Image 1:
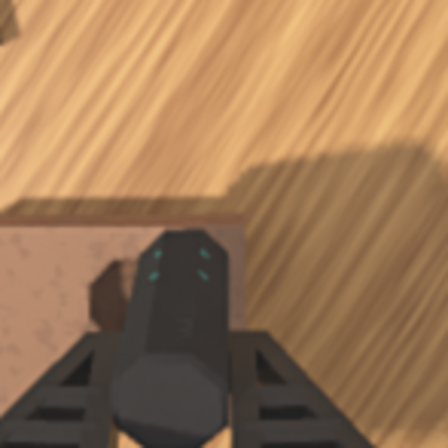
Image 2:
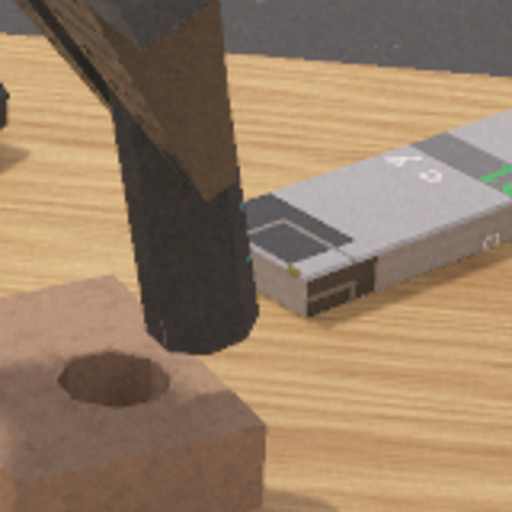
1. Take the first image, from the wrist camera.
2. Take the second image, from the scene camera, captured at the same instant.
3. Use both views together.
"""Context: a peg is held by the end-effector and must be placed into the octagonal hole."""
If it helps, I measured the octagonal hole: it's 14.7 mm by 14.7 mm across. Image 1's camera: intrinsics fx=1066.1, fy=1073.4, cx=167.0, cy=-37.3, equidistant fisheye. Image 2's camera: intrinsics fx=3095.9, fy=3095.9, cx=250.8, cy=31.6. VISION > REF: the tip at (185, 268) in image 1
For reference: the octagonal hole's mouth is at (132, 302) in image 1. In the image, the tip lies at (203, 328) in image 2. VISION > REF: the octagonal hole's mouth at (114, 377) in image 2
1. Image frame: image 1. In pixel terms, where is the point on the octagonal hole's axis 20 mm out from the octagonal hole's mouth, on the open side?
(120, 332)

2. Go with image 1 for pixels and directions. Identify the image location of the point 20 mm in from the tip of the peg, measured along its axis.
(179, 321)

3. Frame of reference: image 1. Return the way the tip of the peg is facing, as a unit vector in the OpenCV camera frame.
[0.06, -0.11, 0.99]

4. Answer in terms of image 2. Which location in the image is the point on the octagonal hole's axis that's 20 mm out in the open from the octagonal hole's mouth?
(119, 247)

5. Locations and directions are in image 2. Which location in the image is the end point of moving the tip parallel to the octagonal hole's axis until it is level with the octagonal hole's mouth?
(200, 398)

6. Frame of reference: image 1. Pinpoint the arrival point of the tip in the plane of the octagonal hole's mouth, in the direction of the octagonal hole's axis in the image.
(187, 255)

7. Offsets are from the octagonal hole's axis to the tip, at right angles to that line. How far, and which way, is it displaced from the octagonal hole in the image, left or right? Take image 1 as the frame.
9.5 mm right

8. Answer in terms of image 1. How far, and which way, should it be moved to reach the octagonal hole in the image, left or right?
9.5 mm left

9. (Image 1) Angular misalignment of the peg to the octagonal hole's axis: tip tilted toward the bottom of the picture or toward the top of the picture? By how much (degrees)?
11° up

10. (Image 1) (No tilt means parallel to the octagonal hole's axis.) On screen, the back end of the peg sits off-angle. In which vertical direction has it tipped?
Down

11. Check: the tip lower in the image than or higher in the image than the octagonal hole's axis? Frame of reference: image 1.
higher

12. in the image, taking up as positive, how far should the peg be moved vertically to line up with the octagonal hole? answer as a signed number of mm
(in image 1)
-8.5 mm

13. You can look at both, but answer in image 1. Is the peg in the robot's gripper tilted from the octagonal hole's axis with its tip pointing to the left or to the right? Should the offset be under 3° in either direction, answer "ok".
ok

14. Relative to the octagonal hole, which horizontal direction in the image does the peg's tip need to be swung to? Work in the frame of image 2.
Left

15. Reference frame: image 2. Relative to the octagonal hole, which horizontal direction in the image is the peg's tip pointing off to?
Right
